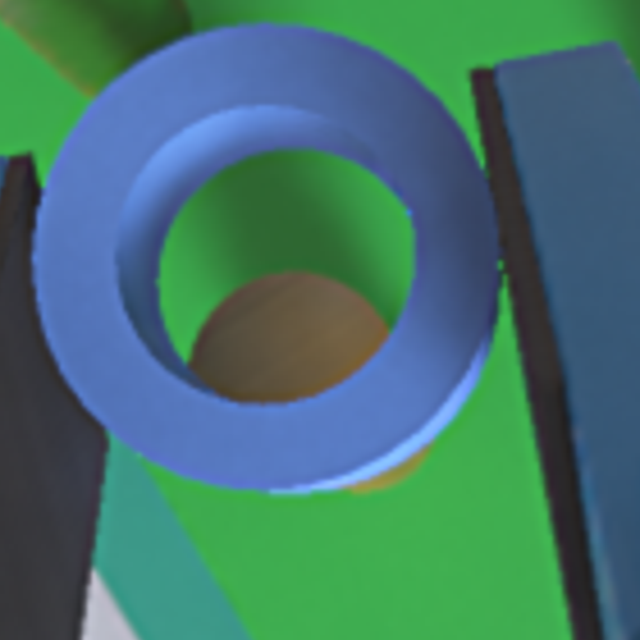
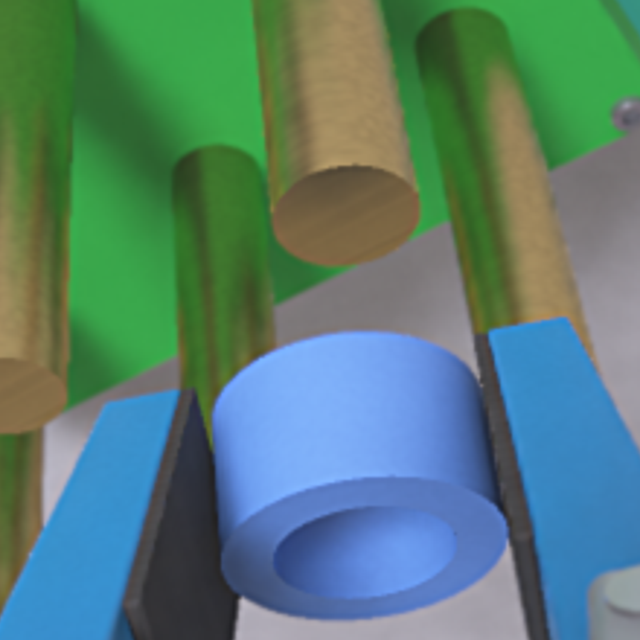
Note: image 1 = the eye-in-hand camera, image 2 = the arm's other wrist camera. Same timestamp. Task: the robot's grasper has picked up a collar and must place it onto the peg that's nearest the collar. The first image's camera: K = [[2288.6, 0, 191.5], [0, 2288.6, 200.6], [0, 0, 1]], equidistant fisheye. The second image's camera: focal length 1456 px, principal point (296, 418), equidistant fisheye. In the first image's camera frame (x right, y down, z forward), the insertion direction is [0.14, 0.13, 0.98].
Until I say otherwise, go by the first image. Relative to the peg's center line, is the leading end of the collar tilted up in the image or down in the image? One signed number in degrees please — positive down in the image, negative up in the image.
0

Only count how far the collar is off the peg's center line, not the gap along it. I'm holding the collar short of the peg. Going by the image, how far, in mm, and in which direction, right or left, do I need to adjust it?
2.0 mm, left

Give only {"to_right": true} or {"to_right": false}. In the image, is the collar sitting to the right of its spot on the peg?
{"to_right": true}

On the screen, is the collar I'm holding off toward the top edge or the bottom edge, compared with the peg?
top

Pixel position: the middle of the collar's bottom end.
(291, 281)

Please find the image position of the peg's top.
(292, 378)

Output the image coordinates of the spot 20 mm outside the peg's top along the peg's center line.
(257, 360)

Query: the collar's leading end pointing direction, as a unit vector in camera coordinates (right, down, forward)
[0.14, 0.13, 0.98]

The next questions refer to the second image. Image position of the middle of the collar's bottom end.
(348, 414)

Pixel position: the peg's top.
(346, 217)

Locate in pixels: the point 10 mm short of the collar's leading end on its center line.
(359, 510)

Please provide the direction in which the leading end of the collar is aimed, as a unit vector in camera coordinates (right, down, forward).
[-0.08, -0.82, 0.57]

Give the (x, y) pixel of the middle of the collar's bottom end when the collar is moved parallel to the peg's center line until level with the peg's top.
(327, 250)

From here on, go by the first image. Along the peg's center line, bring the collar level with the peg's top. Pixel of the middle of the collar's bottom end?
(321, 309)
